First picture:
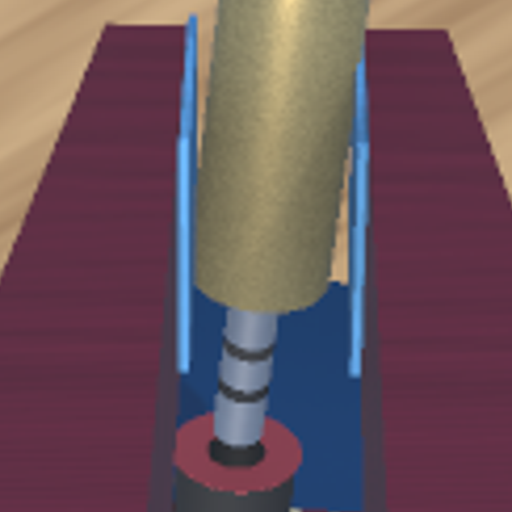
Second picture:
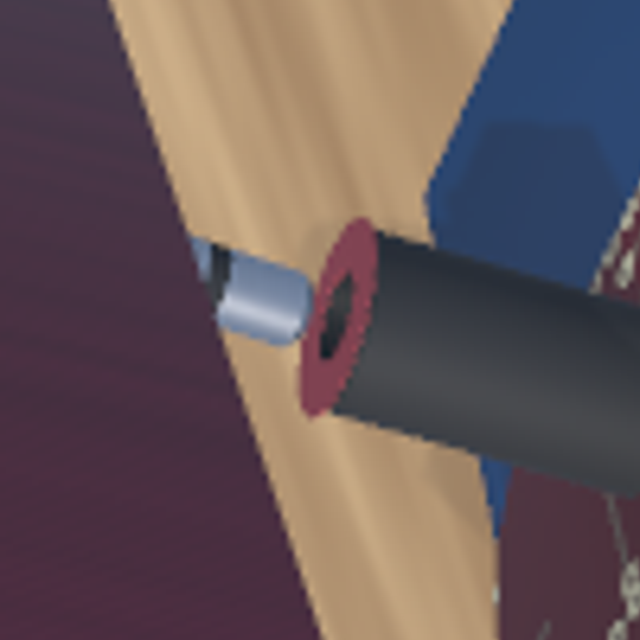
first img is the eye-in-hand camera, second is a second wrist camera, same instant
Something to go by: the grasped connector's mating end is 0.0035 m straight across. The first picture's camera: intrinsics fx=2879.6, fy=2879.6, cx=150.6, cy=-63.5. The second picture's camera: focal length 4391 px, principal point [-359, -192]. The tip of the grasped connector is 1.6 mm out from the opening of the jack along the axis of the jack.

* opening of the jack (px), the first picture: [236, 451]
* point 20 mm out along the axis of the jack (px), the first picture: [252, 212]
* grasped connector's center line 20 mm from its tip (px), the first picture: [268, 197]

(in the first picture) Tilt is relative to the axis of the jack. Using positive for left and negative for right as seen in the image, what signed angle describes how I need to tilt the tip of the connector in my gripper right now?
-3°

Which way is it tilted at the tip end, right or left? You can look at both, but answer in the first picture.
left
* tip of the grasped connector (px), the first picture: [236, 436]
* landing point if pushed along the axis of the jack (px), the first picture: [235, 455]
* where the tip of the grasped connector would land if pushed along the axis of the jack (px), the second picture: [337, 324]
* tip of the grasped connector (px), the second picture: [303, 314]

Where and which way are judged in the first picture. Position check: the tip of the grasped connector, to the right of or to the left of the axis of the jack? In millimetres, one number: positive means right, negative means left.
0
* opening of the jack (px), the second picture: [337, 317]
